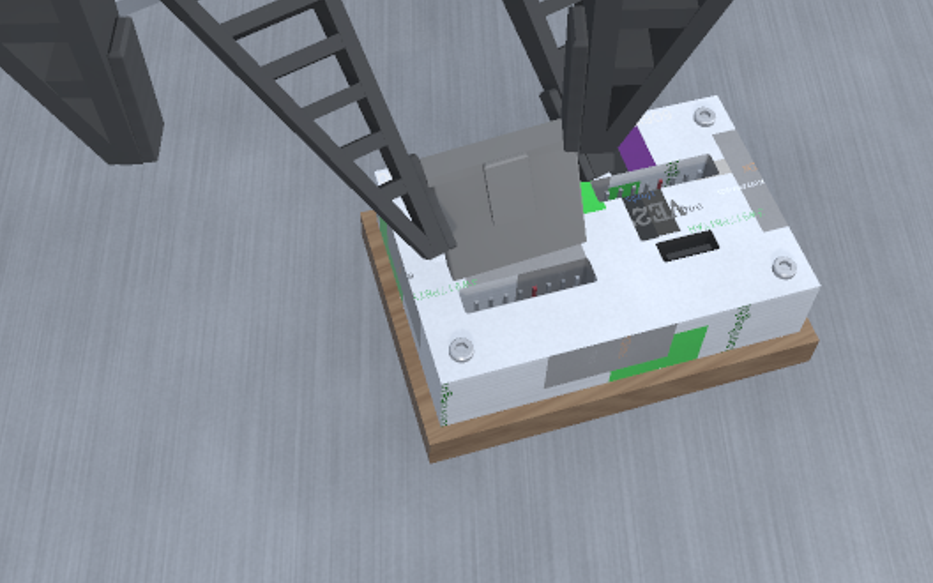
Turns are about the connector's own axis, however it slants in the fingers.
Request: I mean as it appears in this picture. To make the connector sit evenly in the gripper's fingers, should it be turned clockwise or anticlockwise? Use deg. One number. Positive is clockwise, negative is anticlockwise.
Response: -12
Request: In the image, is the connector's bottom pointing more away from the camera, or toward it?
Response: Away
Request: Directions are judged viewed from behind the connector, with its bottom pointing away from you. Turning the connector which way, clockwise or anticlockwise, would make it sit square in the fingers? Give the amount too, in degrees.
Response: 12 degrees anticlockwise
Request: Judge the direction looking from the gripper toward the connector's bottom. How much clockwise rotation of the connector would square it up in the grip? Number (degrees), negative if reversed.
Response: -12
